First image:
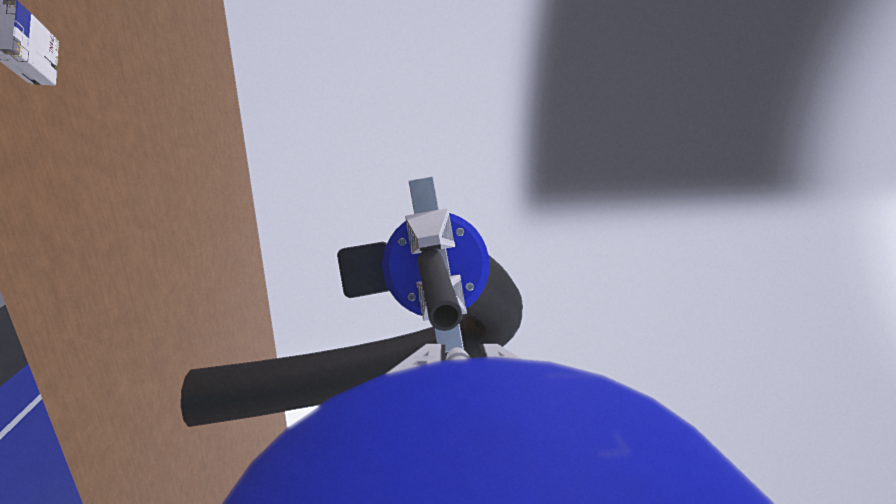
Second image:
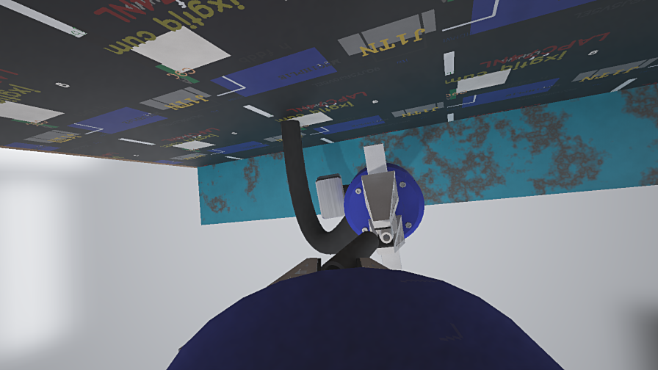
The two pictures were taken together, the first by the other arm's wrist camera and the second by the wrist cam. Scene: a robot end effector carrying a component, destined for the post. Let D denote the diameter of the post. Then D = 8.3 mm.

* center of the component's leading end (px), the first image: (445, 316)
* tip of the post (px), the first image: (456, 357)
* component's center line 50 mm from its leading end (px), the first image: (431, 263)
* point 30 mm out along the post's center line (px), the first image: (449, 325)
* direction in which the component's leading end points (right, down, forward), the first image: [0.14, 0.33, -0.93]
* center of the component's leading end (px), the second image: (368, 241)
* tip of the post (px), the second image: (386, 237)
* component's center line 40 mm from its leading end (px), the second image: (345, 264)
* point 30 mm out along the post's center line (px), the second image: (386, 254)
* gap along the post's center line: 12.8 mm
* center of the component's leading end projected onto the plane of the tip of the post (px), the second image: (369, 235)
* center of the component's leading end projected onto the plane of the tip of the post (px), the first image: (448, 329)

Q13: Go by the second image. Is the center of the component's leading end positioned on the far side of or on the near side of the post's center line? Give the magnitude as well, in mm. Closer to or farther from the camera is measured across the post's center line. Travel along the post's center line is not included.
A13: near side, 0.5 mm

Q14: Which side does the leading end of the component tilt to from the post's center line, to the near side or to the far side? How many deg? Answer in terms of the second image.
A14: far side, 1.2 deg

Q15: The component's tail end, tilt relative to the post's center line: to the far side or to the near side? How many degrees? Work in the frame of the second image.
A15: near side, 1.2 deg

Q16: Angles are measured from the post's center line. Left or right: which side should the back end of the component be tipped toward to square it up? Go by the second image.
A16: Right
